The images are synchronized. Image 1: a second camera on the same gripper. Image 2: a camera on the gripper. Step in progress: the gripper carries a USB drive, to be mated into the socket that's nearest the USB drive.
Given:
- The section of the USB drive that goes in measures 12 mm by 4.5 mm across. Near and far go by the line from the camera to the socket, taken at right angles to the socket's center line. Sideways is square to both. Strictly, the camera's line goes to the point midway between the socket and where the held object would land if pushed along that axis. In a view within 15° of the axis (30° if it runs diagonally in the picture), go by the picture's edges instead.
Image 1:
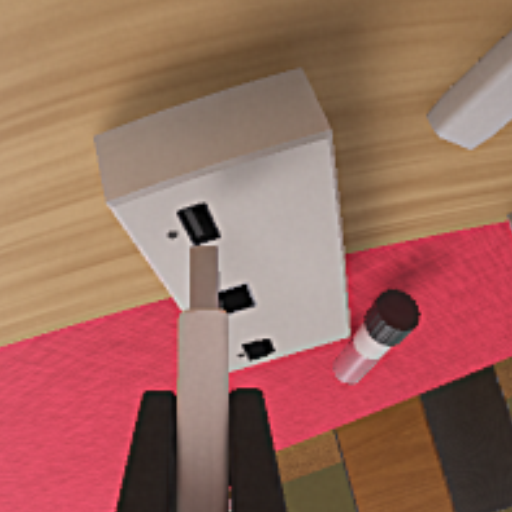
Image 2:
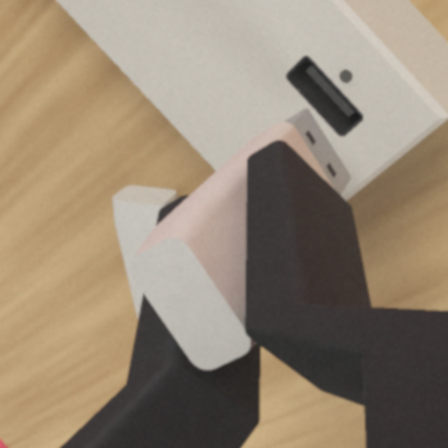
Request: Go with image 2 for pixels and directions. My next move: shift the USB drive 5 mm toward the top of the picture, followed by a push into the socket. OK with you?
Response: No. Tilt the USB drive's back end 13° further from the camera, pivoting on its tip. Roll it 12° anticlockwise, as seen from its back end. Then make that move, and guide it straight in.
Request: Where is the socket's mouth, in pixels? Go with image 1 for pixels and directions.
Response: (199, 225)
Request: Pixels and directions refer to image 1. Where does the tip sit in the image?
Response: (205, 262)
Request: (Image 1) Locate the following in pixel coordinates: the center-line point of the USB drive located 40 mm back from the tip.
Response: (203, 497)
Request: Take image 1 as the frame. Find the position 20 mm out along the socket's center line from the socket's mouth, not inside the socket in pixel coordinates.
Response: (224, 317)
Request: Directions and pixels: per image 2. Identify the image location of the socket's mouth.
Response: (324, 96)
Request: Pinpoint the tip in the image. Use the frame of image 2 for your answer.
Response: (317, 149)
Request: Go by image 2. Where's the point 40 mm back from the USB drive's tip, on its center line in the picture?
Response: (225, 262)
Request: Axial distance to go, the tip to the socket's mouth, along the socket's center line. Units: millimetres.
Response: 11 mm
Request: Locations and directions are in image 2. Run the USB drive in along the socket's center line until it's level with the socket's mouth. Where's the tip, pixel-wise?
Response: (347, 119)
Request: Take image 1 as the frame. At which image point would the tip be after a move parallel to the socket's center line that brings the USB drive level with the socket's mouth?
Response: (191, 211)
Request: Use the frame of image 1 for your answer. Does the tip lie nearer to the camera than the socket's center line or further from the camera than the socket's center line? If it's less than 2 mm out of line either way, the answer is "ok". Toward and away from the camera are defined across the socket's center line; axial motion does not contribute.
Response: Nearer
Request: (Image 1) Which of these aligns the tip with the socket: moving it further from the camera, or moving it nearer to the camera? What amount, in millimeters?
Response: Further, 5 mm
